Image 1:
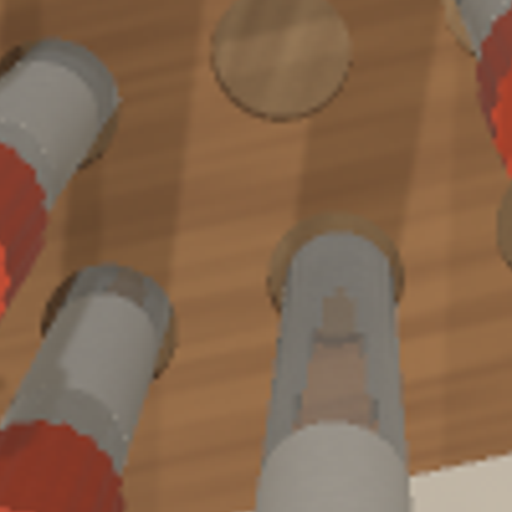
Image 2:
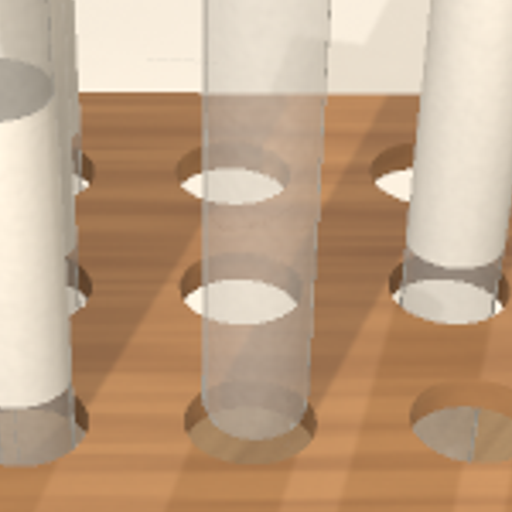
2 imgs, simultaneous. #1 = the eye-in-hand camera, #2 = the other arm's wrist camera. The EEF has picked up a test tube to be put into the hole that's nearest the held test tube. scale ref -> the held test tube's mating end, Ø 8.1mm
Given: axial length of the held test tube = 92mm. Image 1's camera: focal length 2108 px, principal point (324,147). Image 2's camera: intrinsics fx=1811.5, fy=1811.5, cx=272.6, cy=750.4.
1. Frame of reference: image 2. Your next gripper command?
It's lined up and straight, so push it straight in.
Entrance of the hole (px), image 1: (335,278)
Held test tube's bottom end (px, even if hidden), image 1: (339,282)
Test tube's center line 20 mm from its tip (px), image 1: (337,358)
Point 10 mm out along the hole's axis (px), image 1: (334,313)
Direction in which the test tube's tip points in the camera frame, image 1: [0.01, -0.19, 0.98]
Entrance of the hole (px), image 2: (250,421)
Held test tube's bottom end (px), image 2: (254,409)
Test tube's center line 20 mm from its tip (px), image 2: (261,176)
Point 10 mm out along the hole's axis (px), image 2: (253,313)
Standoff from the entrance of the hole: 1.2 mm
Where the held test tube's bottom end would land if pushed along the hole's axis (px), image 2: (254,421)
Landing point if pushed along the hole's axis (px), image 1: (339,278)
